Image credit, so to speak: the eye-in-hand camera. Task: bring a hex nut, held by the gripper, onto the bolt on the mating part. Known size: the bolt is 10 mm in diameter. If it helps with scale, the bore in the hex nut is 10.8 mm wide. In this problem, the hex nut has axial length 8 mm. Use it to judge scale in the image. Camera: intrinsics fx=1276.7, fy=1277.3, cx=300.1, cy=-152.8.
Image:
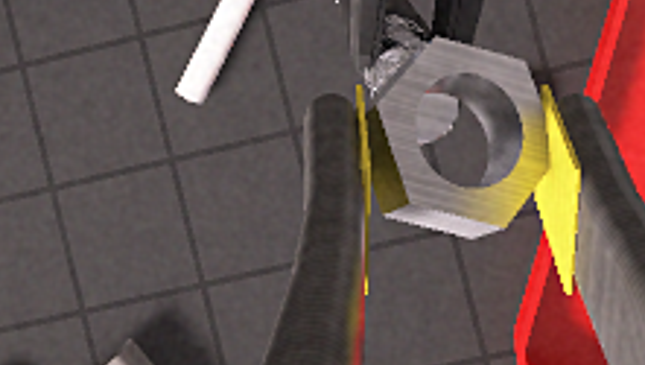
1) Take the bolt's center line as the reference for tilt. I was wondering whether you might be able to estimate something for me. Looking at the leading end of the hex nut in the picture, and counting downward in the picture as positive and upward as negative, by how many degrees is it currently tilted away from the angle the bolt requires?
+22°

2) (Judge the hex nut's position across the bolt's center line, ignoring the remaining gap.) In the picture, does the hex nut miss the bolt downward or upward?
It misses downward in the picture.

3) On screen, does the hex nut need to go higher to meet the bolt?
Yes

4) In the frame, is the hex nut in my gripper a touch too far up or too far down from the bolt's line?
down

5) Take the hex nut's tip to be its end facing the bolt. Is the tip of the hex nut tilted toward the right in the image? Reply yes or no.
no

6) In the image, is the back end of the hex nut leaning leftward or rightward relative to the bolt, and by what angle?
Rightward, 14°
